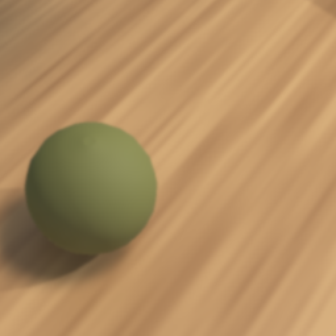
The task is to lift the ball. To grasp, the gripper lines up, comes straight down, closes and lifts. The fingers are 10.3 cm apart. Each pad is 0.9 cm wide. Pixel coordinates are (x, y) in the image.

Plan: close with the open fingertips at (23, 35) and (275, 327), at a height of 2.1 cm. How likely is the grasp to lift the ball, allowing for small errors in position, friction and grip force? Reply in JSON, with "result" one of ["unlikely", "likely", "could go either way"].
{"result": "could go either way"}
